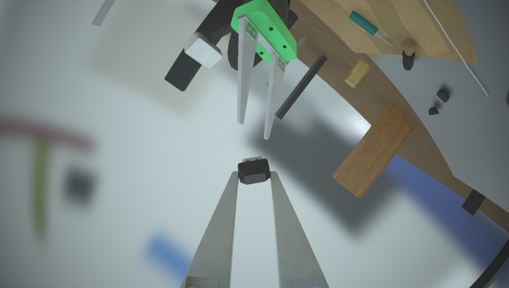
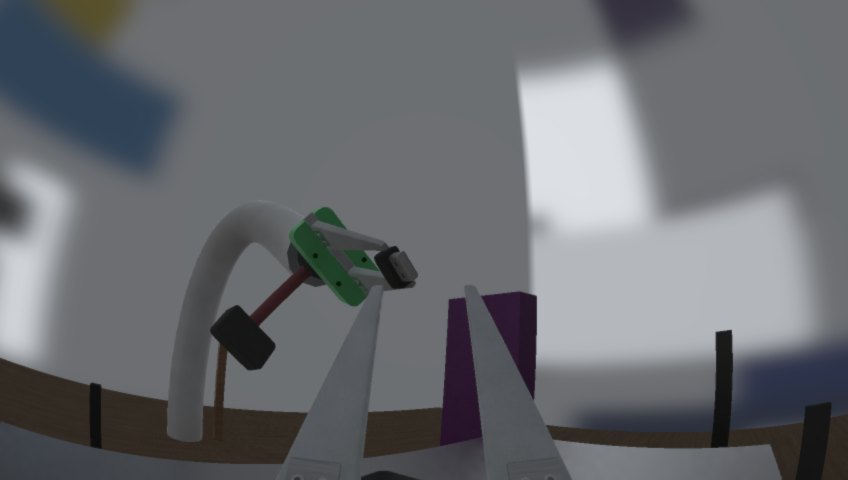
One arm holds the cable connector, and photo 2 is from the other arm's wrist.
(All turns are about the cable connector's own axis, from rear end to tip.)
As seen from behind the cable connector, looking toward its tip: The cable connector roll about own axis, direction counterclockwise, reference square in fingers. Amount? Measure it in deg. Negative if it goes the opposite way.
+9
